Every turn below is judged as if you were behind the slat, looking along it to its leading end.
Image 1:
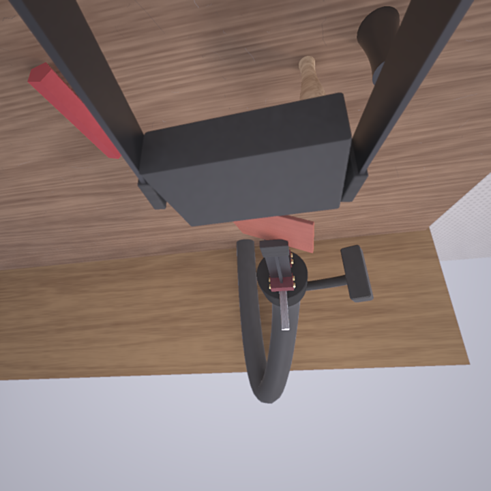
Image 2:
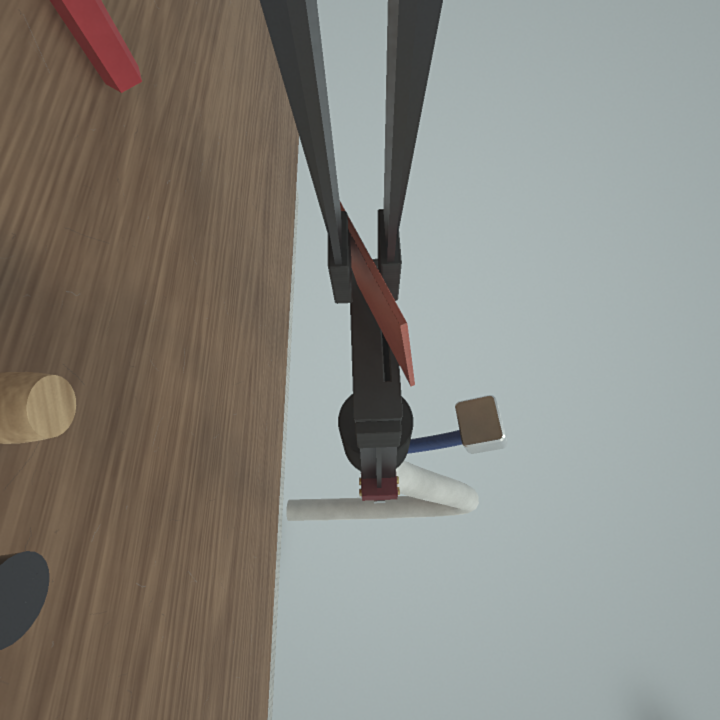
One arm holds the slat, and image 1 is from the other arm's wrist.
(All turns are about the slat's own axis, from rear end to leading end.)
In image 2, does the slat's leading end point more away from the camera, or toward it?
Away
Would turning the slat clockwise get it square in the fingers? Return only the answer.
Yes
